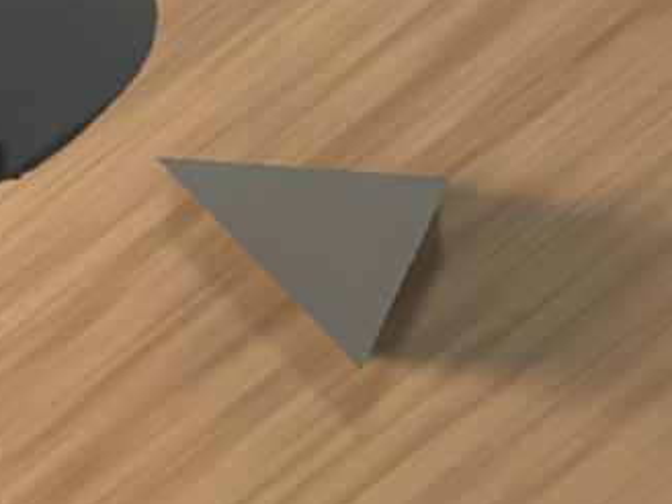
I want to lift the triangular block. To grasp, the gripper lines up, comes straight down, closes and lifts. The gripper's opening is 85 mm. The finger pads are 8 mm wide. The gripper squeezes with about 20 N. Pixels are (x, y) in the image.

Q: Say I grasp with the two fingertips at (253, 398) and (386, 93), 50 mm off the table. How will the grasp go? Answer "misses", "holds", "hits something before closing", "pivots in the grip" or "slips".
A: misses
